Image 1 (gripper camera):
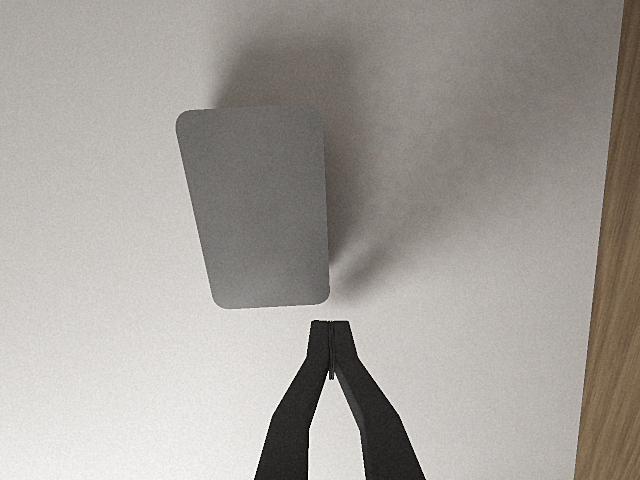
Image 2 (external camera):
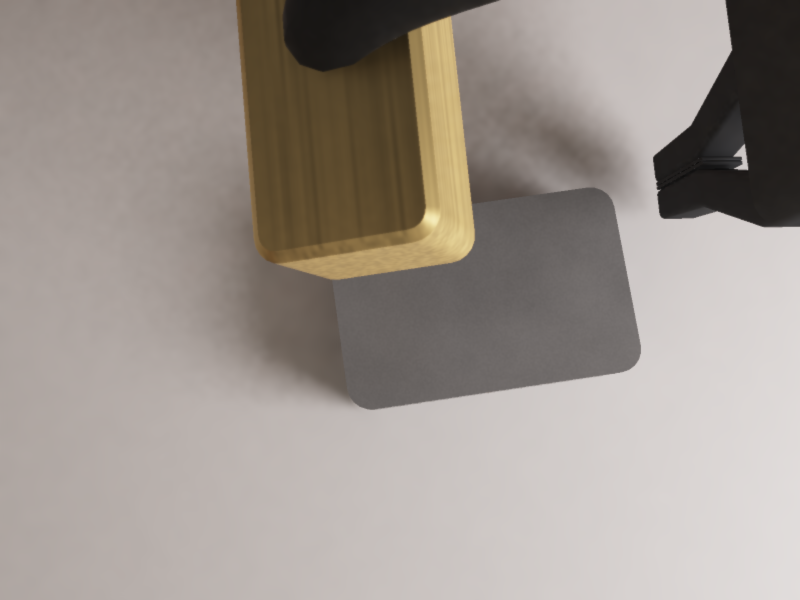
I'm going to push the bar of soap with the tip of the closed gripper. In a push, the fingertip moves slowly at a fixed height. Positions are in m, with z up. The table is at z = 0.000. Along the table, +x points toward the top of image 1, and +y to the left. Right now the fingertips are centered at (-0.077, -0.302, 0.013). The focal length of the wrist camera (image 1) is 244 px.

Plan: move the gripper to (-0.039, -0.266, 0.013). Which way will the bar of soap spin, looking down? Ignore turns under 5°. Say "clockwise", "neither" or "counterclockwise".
clockwise

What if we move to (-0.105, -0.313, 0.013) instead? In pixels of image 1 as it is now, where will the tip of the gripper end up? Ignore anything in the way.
(348, 367)
